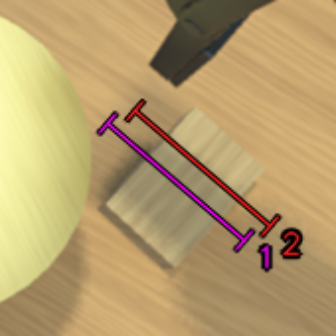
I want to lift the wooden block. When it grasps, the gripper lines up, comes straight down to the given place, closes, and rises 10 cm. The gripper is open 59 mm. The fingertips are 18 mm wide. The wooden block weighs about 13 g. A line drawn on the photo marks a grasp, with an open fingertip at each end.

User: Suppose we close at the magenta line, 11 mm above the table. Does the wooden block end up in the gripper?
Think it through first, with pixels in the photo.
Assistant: Open fingertips: (107, 123) and (244, 240)
Way in: clear.
The fingers overlap it by 6 mm from their tips.
Width at the pads: 29 mm
Once gripped, the pads press on it head-on.
Weight: about 13 g
Center of mass: (179, 189), 1 mm horizontally from the middle of where it's gripped
The pads can hold that.
Answer: Yes
